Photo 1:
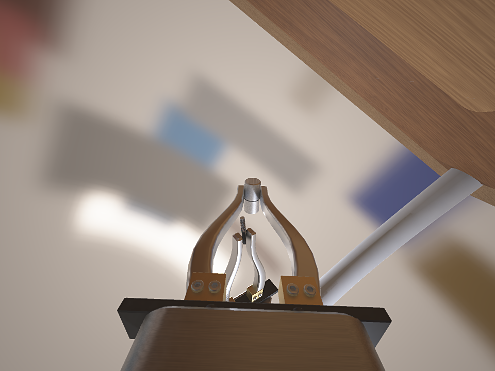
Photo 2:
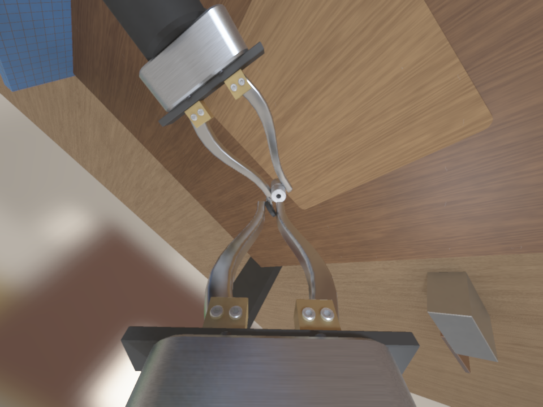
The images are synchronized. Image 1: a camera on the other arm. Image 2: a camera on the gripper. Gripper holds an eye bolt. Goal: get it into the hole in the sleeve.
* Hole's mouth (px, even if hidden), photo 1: [251, 209]
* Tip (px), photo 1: [242, 217]
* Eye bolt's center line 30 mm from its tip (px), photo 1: [244, 241]
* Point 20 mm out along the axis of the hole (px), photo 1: [250, 225]
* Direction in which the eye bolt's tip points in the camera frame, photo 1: [-0.07, -0.90, -0.44]
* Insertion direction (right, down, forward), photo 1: [0.03, -0.89, -0.46]
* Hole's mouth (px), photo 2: [278, 196]
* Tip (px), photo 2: [268, 198]
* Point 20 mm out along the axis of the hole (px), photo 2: [279, 205]
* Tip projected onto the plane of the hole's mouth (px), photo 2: [268, 196]
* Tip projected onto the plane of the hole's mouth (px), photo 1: [242, 212]
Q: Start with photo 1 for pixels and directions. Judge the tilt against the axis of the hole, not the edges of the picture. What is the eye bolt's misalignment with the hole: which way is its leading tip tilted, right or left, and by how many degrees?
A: Left, 6 degrees
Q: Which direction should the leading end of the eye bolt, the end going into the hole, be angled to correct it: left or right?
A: right
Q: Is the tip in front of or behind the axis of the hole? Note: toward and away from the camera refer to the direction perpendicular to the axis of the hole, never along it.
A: In front
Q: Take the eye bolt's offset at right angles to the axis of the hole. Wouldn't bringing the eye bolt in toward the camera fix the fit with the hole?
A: No
